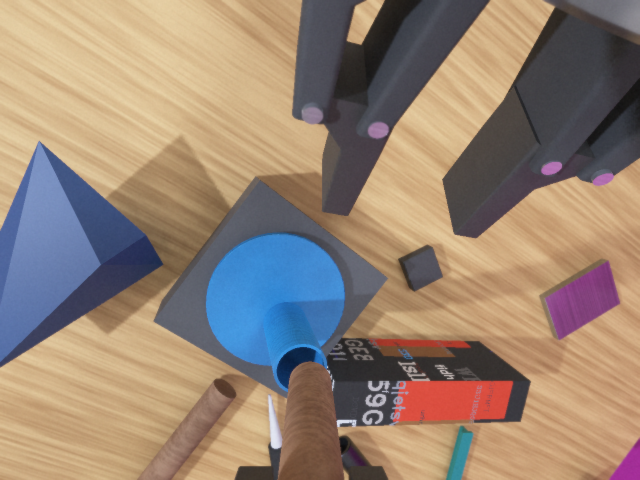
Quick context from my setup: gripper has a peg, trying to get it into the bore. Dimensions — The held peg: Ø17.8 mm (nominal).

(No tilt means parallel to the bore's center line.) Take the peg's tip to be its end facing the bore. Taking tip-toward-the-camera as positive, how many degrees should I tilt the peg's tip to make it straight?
13 degrees

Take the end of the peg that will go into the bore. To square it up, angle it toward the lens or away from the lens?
Toward the lens

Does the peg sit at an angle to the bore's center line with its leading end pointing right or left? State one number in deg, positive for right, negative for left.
8
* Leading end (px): (310, 382)
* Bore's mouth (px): (300, 369)
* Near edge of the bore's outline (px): (293, 348)
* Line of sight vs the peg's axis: 23°
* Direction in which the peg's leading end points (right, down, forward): [-0.02, -0.06, 1.00]

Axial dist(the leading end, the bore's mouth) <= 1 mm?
No
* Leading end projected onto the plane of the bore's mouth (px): (305, 368)
